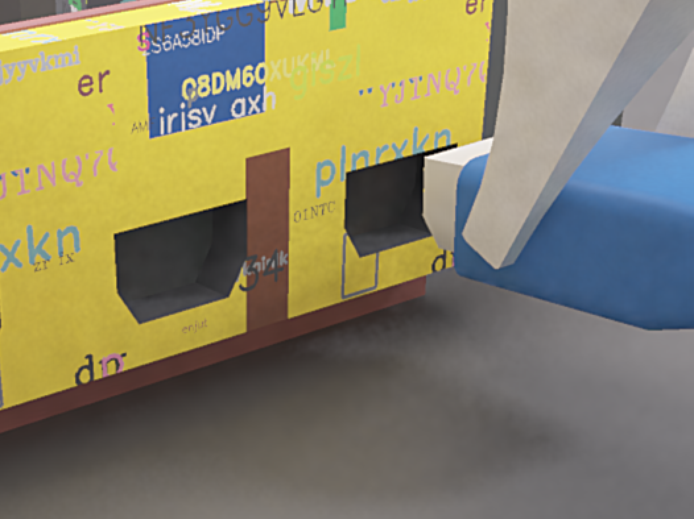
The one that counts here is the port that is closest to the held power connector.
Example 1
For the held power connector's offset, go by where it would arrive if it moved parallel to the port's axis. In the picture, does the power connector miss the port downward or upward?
It misses upward in the picture.

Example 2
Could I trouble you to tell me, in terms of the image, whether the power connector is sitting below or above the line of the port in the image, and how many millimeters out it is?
Above, 5.2 mm

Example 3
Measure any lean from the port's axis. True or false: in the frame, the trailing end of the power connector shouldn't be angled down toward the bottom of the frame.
False

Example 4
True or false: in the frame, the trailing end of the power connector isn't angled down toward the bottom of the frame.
True

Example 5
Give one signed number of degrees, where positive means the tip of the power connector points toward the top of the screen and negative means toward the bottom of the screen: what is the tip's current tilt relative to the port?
-2

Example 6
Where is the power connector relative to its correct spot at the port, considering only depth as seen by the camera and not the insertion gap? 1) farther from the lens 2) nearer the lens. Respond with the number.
1

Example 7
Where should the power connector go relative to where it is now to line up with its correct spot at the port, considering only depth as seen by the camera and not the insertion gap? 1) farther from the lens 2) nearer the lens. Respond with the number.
2

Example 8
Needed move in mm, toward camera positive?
0.8 mm
